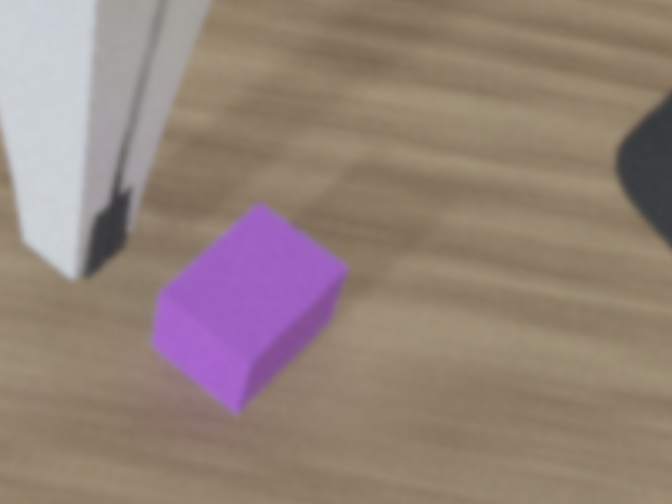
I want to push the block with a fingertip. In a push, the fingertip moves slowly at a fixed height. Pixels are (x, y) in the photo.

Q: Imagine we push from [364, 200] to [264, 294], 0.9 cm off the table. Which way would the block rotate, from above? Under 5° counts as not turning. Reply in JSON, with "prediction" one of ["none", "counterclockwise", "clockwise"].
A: {"prediction": "none"}
